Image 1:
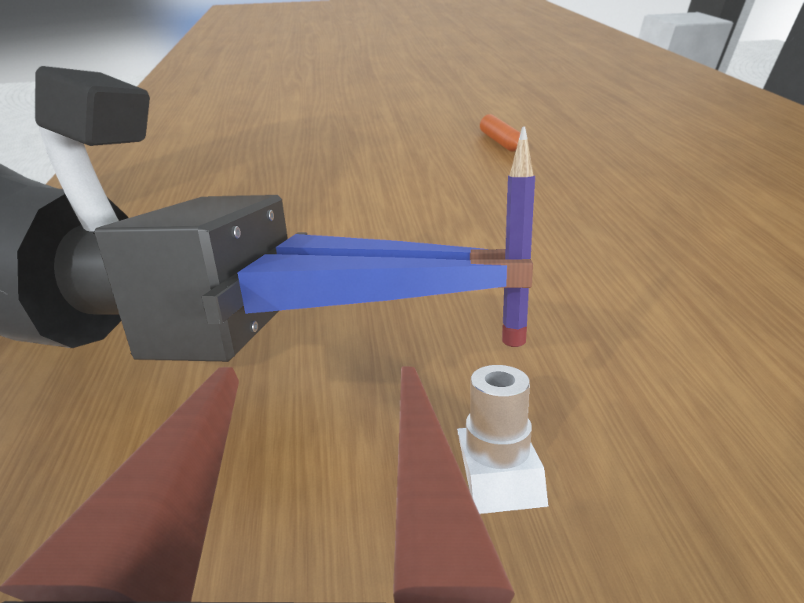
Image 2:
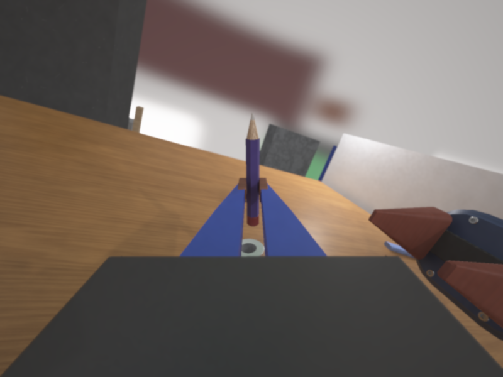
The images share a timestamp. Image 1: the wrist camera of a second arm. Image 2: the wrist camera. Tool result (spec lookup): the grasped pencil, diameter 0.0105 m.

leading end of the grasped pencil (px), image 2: (252, 223)
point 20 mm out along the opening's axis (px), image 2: (248, 228)
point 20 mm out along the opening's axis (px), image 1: (501, 341)
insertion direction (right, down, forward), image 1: [0.04, 0.93, 0.38]
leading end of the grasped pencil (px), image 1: (513, 342)

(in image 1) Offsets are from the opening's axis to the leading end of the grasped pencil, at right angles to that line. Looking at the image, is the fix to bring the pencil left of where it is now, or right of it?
The fix is to bring it left.

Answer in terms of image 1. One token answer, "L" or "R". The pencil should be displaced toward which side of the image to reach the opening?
L
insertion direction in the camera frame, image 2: [0.01, 0.92, 0.38]
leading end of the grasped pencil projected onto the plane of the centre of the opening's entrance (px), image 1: (512, 383)

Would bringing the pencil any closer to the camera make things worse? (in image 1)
Yes

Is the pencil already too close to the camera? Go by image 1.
Yes
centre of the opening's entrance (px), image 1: (499, 379)
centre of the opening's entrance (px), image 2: (248, 248)
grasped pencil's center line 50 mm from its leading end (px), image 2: (252, 168)
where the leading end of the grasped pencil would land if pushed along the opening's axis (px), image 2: (253, 244)
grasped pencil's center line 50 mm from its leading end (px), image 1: (518, 232)

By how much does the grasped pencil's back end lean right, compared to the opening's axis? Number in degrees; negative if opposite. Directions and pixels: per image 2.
0

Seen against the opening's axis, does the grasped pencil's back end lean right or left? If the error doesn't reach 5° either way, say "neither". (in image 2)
neither
